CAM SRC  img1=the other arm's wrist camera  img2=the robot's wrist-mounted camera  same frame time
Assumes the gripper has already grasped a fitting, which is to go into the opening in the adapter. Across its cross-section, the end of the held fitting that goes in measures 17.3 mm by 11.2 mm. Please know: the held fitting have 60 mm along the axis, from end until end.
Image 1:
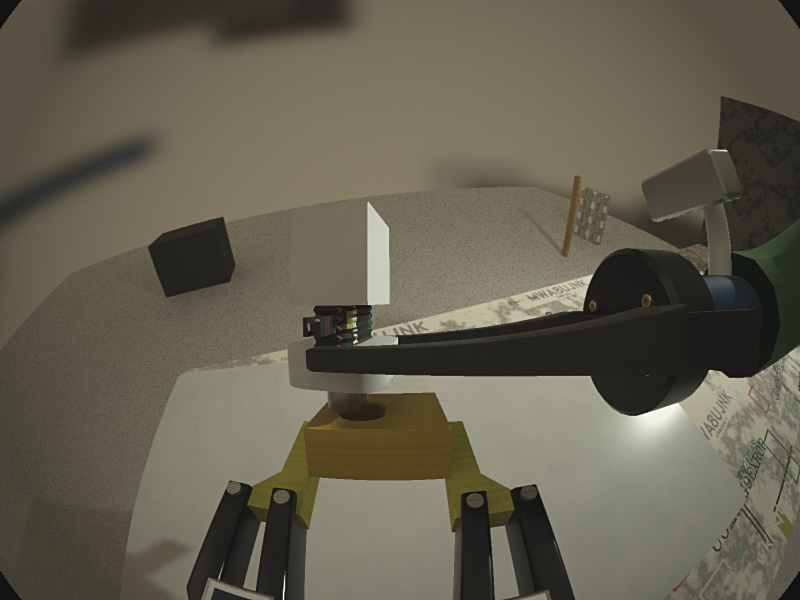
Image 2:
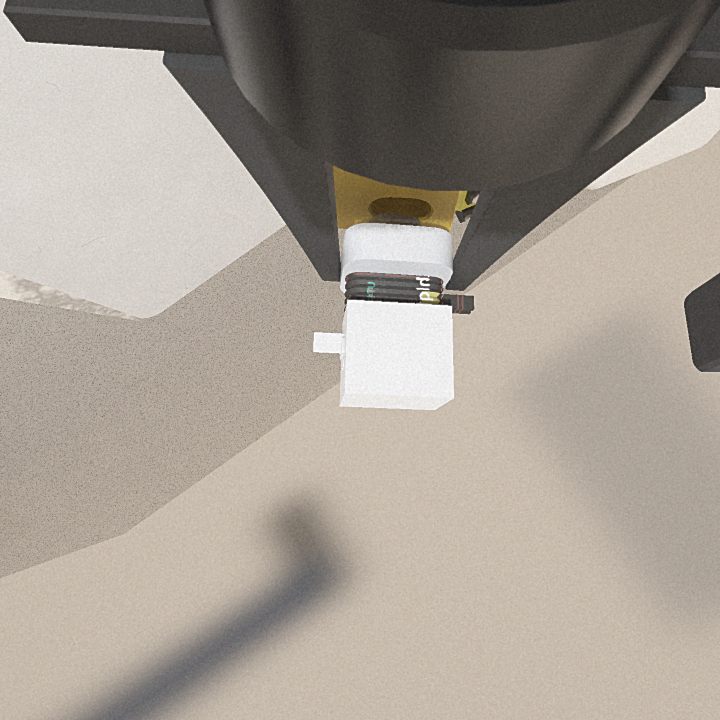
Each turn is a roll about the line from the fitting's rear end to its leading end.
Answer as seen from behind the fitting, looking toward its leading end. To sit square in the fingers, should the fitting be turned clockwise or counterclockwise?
Counterclockwise
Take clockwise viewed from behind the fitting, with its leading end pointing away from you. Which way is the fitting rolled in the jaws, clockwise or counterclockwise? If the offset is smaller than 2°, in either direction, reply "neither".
Clockwise
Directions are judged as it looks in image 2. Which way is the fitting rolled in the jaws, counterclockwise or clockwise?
Clockwise
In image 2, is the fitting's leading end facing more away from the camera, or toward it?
Away
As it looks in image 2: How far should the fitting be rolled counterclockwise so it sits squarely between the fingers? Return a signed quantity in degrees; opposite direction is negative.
5.8
